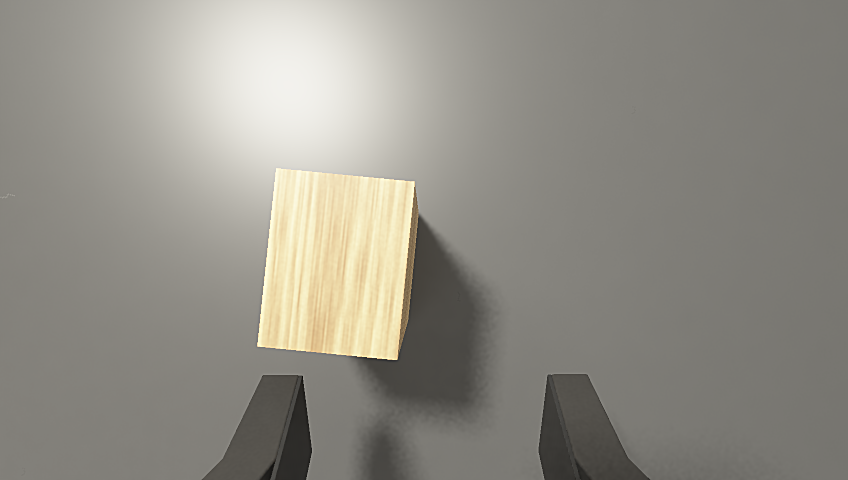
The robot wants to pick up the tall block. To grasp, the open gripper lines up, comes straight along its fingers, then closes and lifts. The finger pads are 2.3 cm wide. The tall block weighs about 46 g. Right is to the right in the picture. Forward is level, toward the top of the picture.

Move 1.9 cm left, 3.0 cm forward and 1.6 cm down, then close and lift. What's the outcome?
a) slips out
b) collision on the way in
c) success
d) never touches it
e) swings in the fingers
c
